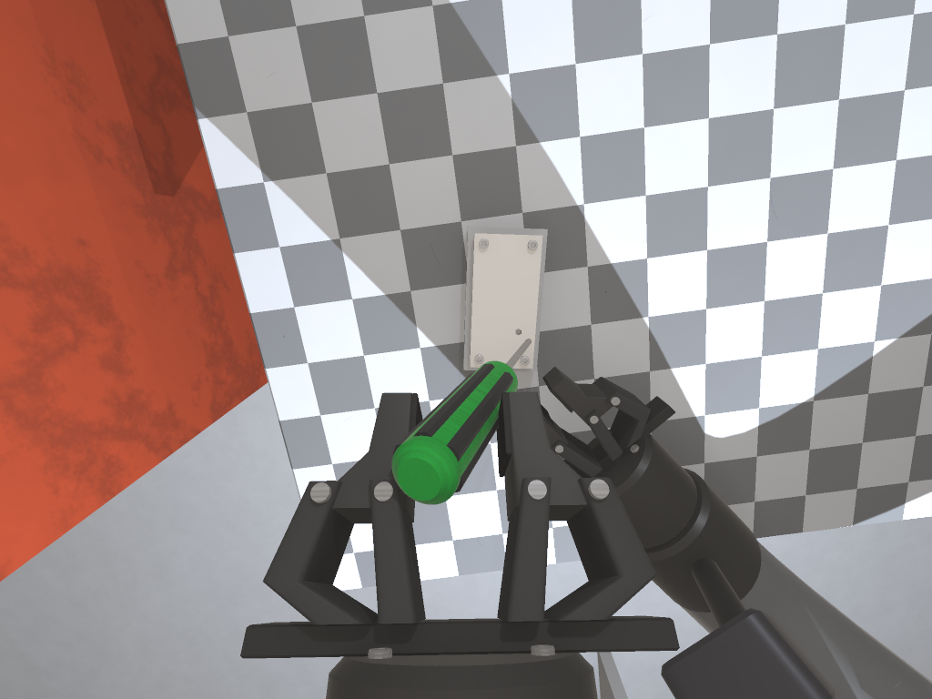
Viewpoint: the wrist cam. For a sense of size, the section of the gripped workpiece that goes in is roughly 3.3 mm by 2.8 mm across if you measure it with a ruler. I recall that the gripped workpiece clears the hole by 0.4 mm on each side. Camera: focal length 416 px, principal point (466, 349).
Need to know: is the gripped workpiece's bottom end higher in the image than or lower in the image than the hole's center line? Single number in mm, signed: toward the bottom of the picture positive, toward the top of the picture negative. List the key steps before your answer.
Leading end at (528, 341), hole at (518, 332)
Gap along the axis ≈ 32.1 mm
Pushed straight in, it lands at (520, 328)
Its miss has a component of 3.3 px toward the top of the picture
Scale that way ≈ 1.61 px/mm
Offset = 3.3 / 1.61 = 2.0 mm
Answer: -2.0
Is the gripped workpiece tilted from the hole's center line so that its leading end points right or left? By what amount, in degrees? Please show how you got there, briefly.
Leading end at (528, 341)
50 mm back along its center line: (507, 367)
If it were straight, that would be at (548, 369)
The difference has a component of 39.6 px left
At about 2.38 px/mm, that's 39.6 / 2.38 = 16.6 mm
Its tail end leans asin(16.6 / 50) = 19° that way, so its leading end points right
Answer: 19 degrees right
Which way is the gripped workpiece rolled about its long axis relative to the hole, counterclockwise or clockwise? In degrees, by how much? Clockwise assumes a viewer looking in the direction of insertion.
Can't tell exactly from this view: somewhere between 6 degrees clockwise and 38 degrees counterclockwise. I'd look again from closer, or from another side.
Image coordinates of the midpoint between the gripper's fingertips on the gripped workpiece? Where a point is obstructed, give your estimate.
(460, 408)
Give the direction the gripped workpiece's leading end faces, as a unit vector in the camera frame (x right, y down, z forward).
[0.32, -0.24, 0.92]
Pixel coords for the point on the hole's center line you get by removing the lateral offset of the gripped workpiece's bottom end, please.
(526, 344)
